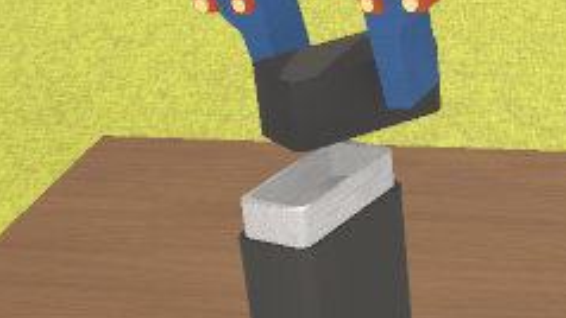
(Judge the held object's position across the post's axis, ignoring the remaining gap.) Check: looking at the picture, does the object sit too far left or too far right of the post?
Too far right
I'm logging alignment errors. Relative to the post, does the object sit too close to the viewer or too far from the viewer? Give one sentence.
It sits too far from the viewer.
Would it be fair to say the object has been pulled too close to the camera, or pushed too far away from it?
pushed
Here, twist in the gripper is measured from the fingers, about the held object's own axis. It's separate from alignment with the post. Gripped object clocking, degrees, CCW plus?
-25°
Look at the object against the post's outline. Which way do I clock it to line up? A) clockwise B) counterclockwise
B
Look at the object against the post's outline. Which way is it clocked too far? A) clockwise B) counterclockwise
A
